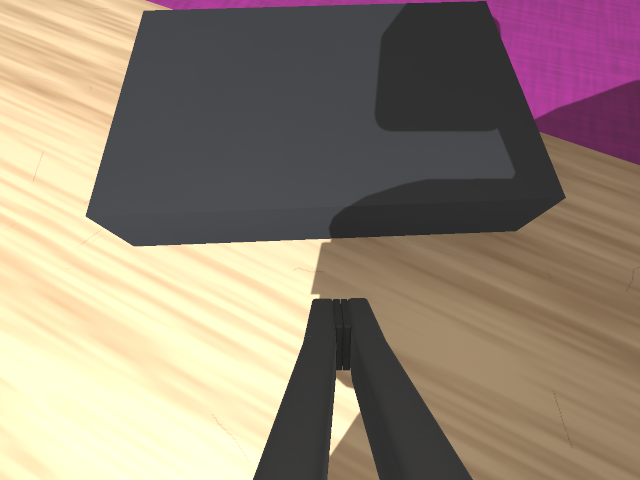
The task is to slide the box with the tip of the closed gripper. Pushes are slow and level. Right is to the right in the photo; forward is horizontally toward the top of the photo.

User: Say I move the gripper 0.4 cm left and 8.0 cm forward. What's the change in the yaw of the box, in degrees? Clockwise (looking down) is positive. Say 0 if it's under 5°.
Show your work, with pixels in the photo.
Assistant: The push goes from [339, 319] to [325, 129].
In the photo, it goes mostly up.
The center of mass is at [321, 115].
The push's line passes through the center of mass.
Pushing up, through the center of mass, slides it with almost no turn.
Answer: 0

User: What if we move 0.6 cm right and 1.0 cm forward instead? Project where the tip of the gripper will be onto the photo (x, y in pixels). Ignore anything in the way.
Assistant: [356, 290]

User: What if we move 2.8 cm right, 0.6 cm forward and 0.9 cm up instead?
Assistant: [431, 297]
